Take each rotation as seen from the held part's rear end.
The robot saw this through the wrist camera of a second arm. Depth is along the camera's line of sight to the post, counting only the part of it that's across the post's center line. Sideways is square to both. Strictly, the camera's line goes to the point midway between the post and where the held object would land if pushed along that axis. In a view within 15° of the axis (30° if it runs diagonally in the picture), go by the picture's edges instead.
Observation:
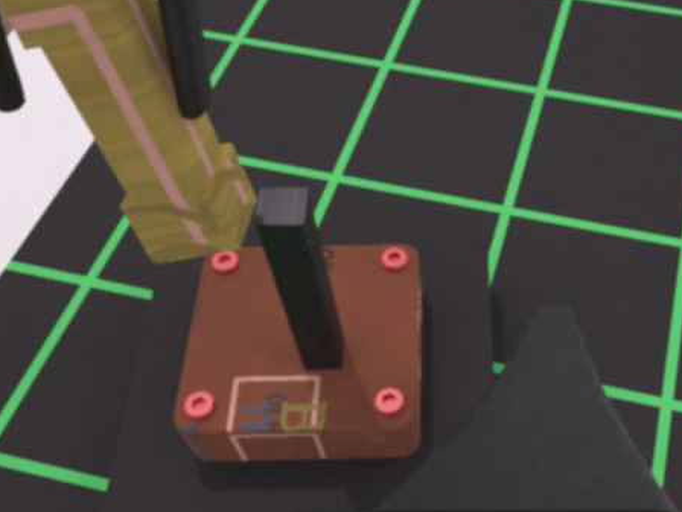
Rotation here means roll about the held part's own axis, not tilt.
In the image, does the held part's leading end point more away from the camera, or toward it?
Away

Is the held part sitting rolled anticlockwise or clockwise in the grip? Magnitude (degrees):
Clockwise, 3 deg
